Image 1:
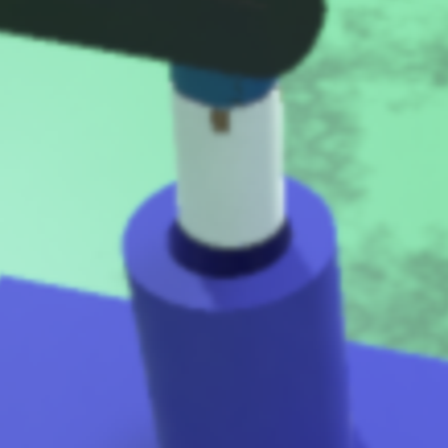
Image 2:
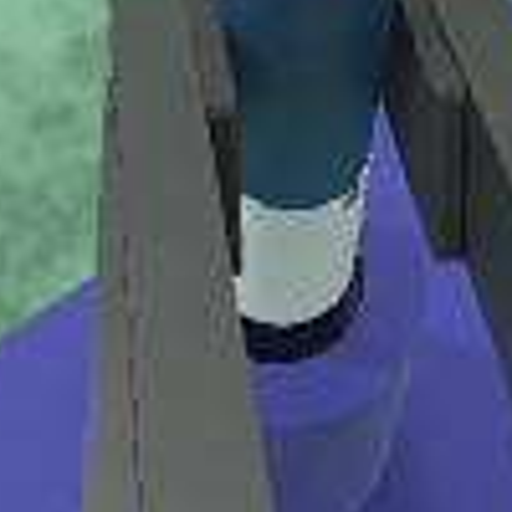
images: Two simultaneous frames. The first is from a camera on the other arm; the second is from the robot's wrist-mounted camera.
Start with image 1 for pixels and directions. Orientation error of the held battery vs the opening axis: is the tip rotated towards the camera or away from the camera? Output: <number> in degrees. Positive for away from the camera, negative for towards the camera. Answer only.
-2

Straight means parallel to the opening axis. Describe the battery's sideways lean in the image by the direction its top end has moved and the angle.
Right, 4°

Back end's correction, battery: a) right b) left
b
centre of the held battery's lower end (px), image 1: (231,216)
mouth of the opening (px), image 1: (229,236)
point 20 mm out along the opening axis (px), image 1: (208,80)
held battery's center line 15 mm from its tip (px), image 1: (225,95)
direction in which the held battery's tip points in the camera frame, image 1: [-0.12, 0.71, 0.70]
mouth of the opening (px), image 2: (275,276)
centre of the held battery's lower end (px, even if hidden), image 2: (279,257)
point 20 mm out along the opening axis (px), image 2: (286,160)
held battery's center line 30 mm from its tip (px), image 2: (301,34)
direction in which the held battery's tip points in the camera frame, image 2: [-0.02, 0.63, 0.77]
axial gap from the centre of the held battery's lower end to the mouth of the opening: 2.7 mm
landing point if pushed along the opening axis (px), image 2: (278,271)
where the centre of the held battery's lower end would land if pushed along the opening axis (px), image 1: (233,236)

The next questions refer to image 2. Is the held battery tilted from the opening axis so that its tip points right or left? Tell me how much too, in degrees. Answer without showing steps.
0°
